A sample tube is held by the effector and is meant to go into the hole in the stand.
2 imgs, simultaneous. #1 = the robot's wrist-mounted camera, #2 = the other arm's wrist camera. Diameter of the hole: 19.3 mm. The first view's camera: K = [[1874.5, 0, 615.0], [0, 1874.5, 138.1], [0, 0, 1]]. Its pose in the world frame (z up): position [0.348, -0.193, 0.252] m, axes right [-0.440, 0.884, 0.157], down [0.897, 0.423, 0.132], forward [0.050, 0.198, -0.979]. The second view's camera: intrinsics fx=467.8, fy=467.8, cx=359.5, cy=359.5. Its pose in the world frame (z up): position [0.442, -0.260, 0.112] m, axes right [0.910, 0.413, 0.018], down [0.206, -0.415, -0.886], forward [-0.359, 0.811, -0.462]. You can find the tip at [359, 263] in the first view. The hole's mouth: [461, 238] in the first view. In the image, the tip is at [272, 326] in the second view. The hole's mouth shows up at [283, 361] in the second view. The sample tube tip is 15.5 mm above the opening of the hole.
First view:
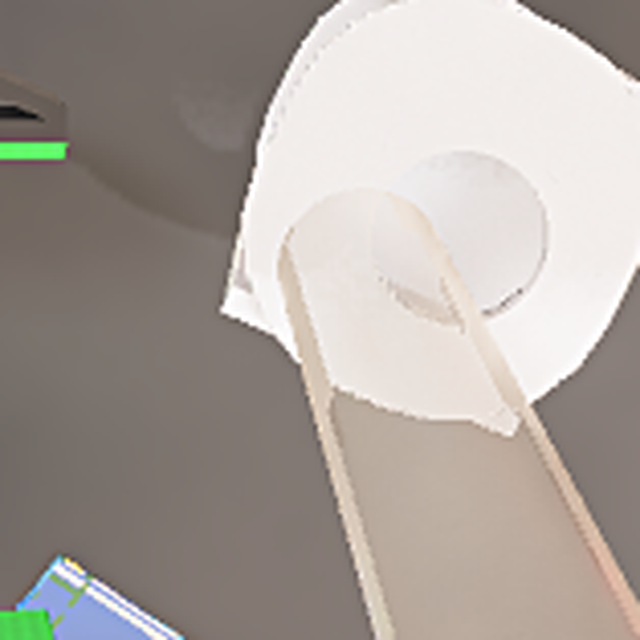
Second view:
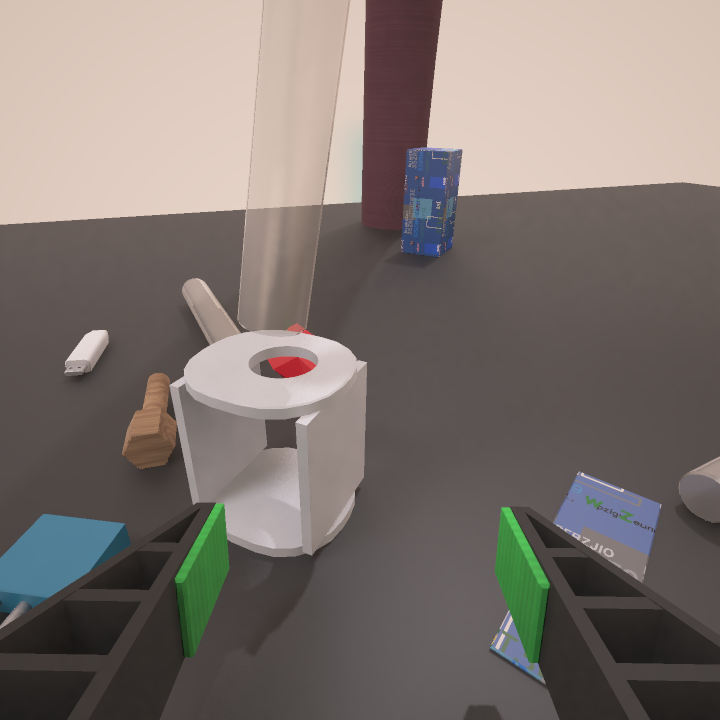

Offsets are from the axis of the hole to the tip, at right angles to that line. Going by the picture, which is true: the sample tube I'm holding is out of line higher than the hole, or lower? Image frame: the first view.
higher
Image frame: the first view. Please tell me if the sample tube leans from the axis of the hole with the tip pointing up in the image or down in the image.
Up
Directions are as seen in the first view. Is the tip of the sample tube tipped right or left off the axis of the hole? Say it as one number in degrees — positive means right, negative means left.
-6
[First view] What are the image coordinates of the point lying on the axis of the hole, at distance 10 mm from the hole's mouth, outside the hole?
[468, 256]
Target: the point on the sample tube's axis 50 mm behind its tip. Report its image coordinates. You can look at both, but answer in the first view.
[451, 489]
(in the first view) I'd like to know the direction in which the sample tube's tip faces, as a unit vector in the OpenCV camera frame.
[-0.26, -0.28, 0.92]
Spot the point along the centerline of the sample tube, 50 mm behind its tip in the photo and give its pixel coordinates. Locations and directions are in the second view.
[296, 95]
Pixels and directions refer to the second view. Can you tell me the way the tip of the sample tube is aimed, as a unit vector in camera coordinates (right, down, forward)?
[-0.17, 0.92, 0.35]
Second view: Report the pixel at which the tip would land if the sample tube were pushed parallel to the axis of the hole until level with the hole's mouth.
[276, 381]
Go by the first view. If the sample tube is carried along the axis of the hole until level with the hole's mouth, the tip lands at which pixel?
[356, 235]
